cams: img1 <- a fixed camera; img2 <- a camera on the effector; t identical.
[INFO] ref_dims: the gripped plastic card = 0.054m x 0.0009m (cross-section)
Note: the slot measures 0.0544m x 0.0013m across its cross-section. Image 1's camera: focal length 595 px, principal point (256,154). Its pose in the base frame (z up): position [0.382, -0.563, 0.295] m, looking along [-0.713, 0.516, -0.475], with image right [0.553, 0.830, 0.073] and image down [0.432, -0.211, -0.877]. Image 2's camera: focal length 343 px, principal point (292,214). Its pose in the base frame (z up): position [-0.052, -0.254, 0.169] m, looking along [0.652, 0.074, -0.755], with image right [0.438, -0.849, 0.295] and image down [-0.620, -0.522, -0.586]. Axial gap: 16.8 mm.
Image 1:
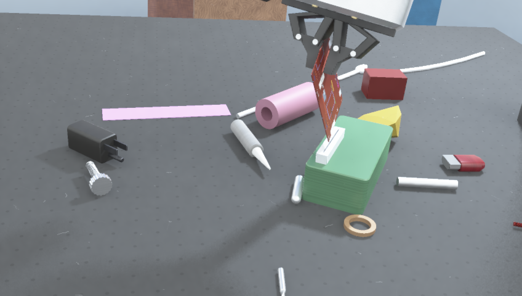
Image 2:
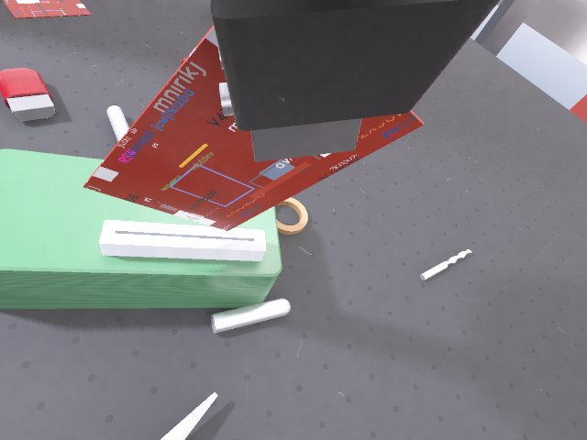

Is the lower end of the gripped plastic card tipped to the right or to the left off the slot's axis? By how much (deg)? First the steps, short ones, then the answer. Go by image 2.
Lower end at (165,211)
30 mm back along its center line: (211,176)
If it were straight, that would be at (166,151)
The difference has a component of 46.6 px to the right
At about 3.48 px/mm, that's 46.6 / 3.48 = 13.4 mm
Its rear end leans asin(13.4 / 30) = 27° that way, so its lower end points to the left
So: left, 27°

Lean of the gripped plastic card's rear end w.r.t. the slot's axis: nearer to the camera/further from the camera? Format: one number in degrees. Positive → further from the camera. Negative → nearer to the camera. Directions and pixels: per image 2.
-11

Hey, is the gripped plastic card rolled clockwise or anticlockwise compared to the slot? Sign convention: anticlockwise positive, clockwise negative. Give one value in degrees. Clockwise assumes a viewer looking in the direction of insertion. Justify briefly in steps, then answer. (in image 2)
Across its lower end, its midline runs from (87,187) to (224,229)
Matched to the slot, that would run from (88,186) to (224,230)
So it's rolled about 1° anticlockwise
So: 1

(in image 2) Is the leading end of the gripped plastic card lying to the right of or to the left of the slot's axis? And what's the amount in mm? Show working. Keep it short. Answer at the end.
Lower end at (165,211), slot at (189,236)
Gap along the axis ≈ 16.8 mm
Pushed straight in, it lands at (164,236)
Its miss has a component of 24.6 px to the left
Scale that way ≈ 2.61 px/mm
Offset = 24.6 / 2.61 = 9.4 mm
So: left, 9.4 mm

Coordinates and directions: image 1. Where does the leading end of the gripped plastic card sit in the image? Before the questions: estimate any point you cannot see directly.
(335,120)

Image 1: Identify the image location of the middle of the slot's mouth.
(331,140)

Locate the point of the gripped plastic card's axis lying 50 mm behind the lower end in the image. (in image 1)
(326,82)

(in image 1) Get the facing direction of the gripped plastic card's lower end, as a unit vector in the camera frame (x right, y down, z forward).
[0.25, 0.62, 0.74]

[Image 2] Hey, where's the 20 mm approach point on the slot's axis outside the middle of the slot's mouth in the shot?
(193,206)

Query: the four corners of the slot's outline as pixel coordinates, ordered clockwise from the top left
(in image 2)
(118,230), (252,238), (252,241), (118,233)

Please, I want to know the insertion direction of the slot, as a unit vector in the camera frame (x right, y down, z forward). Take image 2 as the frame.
[-0.29, 0.59, 0.75]

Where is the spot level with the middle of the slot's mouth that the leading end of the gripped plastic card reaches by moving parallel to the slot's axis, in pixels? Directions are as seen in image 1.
(333,136)

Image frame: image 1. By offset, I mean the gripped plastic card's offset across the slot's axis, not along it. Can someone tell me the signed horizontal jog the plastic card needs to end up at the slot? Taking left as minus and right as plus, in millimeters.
-1.1 mm
